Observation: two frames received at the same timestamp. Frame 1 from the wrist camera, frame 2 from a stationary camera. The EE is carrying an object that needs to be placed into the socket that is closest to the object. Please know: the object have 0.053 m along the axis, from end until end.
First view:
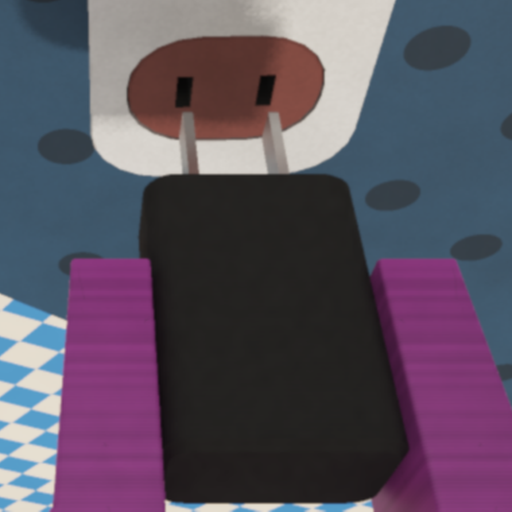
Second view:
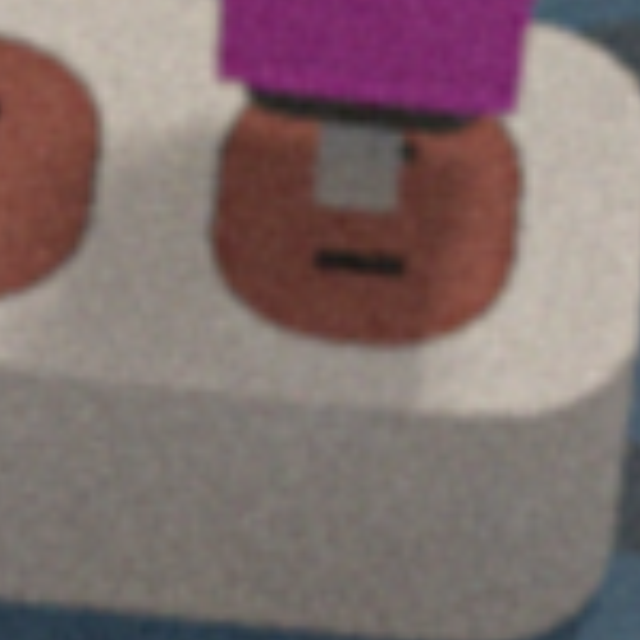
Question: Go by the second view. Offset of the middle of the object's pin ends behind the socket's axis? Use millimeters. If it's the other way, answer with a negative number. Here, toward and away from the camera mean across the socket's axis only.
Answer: -0.3
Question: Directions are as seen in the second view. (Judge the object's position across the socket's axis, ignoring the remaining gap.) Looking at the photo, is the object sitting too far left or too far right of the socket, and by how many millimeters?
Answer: Too far left, 0.6 mm
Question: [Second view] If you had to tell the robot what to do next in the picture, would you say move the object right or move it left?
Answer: I'd say move it right.
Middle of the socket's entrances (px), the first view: x=224, y=91
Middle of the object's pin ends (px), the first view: x=227, y=123
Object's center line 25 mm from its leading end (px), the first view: x=247, y=267
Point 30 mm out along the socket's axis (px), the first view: x=247, y=256
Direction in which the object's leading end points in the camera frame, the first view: [0.00, -0.77, 0.64]
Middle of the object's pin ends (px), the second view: x=364, y=146
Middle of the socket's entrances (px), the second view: x=366, y=204
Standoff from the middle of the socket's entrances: 7.0 mm
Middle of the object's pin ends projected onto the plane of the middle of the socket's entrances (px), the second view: x=358, y=207
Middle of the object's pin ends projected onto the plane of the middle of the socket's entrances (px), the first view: x=222, y=88
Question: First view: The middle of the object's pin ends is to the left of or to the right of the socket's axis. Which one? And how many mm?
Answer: Left, 0.2 mm
